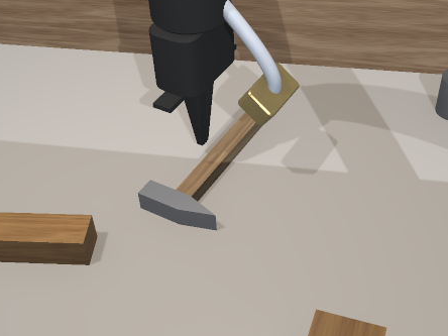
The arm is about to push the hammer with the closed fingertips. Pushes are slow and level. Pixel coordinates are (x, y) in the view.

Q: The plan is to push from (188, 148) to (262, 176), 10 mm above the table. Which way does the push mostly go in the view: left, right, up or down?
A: right

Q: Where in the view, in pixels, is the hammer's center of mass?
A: (179, 198)

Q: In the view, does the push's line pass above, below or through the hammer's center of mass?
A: Above it

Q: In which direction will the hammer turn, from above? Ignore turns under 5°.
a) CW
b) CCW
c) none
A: a
